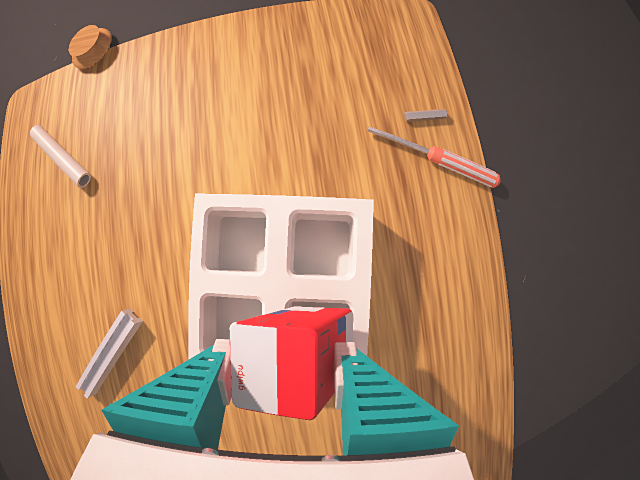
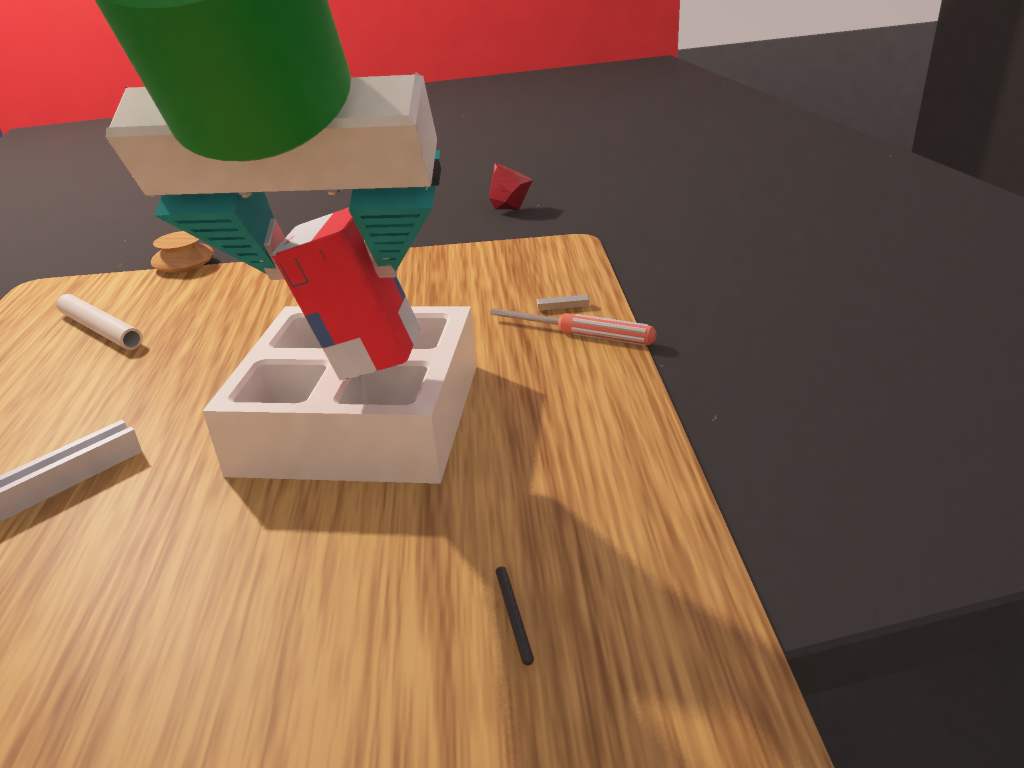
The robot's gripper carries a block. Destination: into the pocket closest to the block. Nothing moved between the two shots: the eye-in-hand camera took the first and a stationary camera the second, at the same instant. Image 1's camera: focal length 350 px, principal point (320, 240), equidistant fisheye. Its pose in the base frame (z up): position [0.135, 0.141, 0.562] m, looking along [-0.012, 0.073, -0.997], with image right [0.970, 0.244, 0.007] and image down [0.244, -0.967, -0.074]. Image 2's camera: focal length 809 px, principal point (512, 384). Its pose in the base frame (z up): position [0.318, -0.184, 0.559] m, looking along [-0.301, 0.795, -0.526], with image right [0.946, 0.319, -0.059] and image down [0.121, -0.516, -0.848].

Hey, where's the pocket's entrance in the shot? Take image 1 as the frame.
(318, 333)
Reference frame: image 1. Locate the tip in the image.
(320, 339)
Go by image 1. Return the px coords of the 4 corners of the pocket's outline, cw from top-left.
(288, 301), (351, 303), (347, 364), (286, 361)
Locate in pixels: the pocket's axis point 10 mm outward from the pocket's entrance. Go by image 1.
(318, 336)
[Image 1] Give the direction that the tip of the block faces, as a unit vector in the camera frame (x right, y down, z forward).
[0.28, 0.08, 0.96]
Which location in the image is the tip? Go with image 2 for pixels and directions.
(381, 353)
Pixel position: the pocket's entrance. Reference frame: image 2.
(383, 381)
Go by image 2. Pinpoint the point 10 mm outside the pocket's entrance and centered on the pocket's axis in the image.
(380, 363)
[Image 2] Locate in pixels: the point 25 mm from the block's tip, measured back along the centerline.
(357, 307)
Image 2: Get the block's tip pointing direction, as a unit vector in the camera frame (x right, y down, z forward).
[0.35, 0.81, 0.47]
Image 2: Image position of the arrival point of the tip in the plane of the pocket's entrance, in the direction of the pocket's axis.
(385, 381)
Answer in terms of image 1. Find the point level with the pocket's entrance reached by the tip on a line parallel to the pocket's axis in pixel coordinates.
(320, 334)
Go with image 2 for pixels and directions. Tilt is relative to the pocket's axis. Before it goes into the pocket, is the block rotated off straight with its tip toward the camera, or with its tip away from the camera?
It's rotated with its tip toward the camera.
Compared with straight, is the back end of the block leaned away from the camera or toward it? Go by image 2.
Away from the camera
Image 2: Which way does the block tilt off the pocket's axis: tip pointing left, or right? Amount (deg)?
16° right
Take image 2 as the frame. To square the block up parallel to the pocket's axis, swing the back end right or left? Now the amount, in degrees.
16° right
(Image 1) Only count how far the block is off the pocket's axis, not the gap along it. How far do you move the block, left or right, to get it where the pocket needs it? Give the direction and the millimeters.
1.3 mm left
